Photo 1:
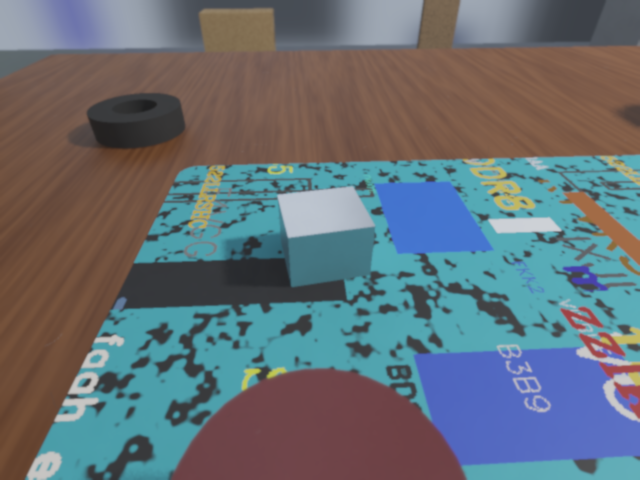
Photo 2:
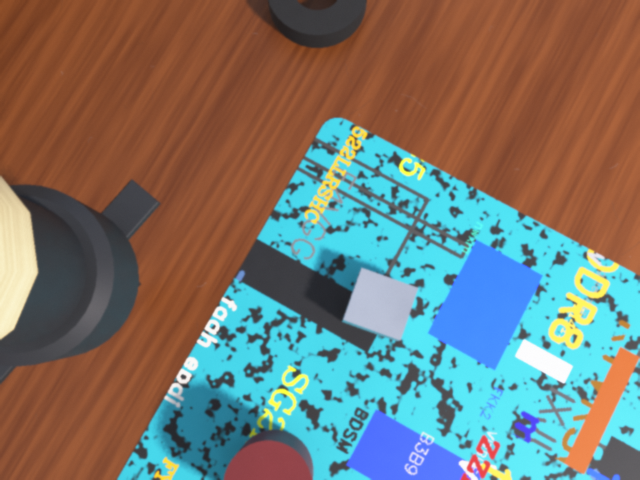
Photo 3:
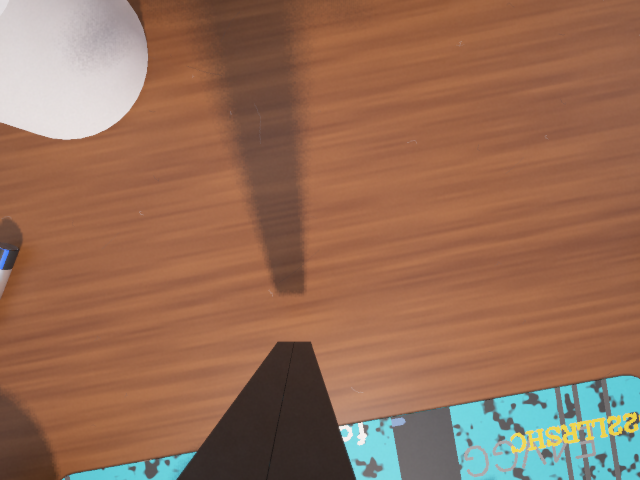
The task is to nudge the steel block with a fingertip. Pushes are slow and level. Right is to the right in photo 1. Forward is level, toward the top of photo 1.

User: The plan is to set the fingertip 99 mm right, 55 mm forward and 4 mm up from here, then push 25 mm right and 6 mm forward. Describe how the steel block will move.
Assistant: It slides, and turns counterclockwise by about 10° (seen from above).
